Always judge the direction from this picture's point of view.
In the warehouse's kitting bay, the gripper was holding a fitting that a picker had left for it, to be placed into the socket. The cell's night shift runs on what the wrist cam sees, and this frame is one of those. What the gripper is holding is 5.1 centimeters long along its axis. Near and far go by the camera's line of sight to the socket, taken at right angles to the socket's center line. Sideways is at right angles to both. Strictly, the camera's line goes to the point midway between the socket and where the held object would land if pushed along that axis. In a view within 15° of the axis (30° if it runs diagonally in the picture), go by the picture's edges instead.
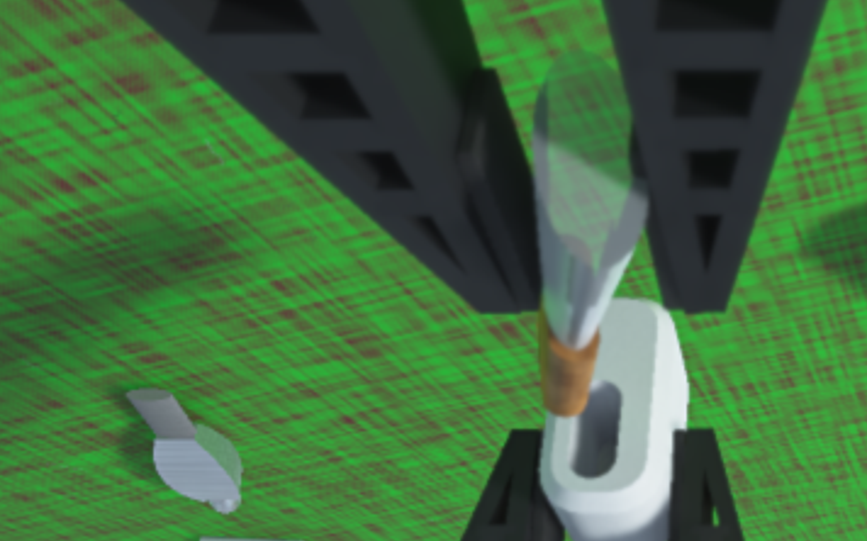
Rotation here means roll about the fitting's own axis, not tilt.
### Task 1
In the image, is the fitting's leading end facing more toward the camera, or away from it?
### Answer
Away
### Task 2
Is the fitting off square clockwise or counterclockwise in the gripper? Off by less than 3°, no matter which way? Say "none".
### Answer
Counterclockwise
